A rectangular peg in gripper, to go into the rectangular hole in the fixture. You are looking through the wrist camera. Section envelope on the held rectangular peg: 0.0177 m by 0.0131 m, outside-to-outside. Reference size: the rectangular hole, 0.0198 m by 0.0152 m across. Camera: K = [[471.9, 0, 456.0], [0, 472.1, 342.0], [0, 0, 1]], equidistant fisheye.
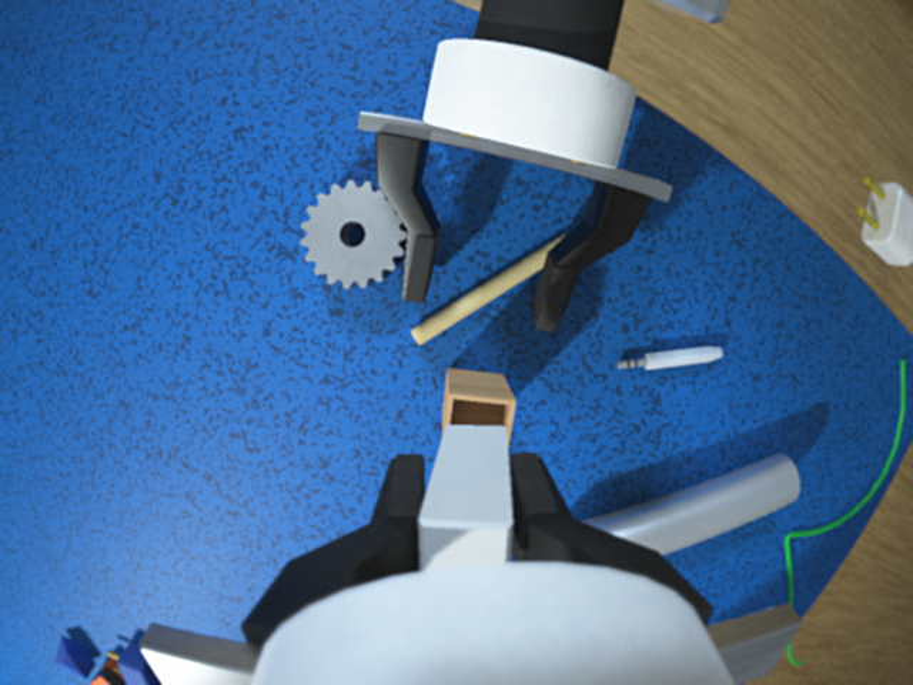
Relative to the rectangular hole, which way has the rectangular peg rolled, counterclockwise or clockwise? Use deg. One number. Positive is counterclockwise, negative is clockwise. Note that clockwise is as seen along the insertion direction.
7
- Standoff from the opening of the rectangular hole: 20.9 mm
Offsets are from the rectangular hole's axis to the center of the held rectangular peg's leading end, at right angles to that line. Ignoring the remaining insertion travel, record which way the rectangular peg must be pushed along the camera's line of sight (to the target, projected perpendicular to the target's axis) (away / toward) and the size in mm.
Away, 0.9 mm
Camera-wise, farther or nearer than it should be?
Nearer
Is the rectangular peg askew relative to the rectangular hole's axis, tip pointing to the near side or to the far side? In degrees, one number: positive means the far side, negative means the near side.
2
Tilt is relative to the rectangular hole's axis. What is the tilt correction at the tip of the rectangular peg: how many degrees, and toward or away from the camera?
2° toward the camera
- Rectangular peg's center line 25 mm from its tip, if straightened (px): [482, 482]
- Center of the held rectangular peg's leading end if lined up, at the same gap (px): [484, 446]
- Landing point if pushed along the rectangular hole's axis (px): [471, 421]
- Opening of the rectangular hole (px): [479, 422]
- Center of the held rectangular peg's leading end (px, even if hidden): [475, 444]
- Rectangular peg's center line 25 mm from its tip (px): [472, 481]
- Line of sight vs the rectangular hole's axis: 20°
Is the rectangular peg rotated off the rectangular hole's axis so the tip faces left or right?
Right
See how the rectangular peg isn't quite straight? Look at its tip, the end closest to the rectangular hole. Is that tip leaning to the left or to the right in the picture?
Right
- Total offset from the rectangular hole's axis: 2.6 mm
